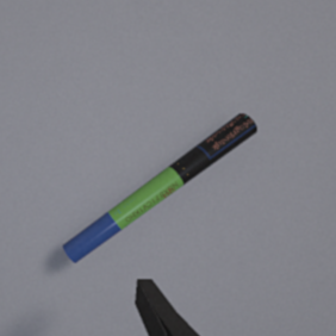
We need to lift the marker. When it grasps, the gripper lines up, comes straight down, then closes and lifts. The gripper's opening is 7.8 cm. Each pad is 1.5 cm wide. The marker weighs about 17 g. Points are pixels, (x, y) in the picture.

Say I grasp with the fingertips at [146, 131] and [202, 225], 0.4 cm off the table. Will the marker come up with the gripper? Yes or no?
Yes
